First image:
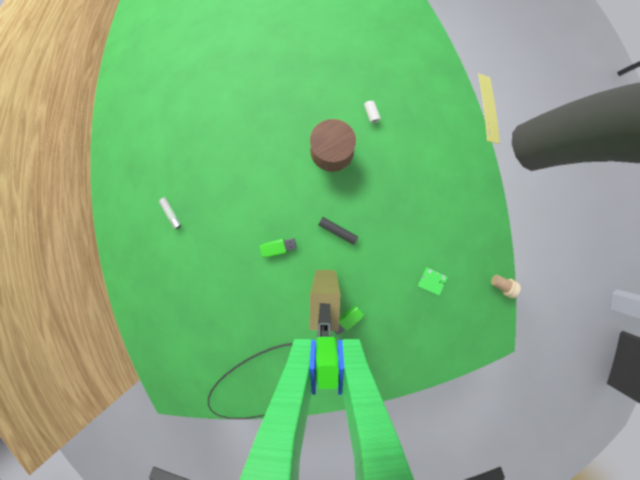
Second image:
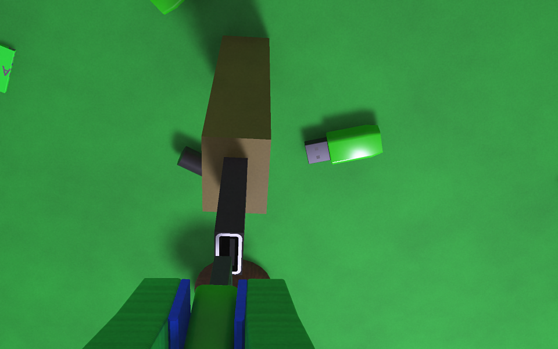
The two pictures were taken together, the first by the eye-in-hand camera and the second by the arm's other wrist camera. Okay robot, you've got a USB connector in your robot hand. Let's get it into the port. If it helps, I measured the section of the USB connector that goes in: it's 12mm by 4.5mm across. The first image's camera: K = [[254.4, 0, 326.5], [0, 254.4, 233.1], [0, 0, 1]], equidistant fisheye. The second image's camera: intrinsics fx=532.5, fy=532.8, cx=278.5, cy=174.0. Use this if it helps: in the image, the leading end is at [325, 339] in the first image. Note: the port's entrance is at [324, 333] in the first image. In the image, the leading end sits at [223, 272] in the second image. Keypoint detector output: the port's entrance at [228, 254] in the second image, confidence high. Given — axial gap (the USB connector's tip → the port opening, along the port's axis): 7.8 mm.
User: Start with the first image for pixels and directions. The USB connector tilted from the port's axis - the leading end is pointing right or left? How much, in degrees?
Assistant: 2.1° left

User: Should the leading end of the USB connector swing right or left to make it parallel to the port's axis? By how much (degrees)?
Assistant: 2.1° right

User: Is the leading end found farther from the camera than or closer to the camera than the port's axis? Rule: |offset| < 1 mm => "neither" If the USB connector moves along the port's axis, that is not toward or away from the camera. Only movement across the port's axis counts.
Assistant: neither

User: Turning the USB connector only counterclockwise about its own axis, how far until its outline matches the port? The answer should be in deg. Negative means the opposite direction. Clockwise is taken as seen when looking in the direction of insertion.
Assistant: -2.0

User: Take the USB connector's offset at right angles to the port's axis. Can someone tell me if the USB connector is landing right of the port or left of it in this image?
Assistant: It's landing right of it.

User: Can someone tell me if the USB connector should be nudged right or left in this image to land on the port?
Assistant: It should be nudged left.

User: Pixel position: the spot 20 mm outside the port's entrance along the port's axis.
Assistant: [323, 348]

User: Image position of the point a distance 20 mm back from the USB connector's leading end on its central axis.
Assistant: [326, 356]

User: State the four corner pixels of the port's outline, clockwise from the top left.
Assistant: [320, 324], [328, 324], [328, 343], [319, 342]

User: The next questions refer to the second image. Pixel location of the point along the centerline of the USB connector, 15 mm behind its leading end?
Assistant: [217, 316]

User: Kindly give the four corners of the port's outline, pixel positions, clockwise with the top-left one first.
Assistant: [219, 235], [238, 236], [237, 271], [218, 271]

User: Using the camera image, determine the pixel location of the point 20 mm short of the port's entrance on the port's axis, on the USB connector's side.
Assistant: [223, 309]

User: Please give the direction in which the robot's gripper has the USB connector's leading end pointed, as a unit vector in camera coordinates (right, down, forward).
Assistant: [0.02, -0.54, 0.84]

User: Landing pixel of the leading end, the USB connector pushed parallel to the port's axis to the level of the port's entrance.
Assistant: [225, 253]

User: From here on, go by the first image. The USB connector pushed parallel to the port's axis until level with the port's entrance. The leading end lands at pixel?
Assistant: [325, 334]

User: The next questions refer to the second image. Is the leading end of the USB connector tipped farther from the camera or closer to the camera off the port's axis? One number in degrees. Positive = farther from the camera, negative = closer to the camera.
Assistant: 0.1
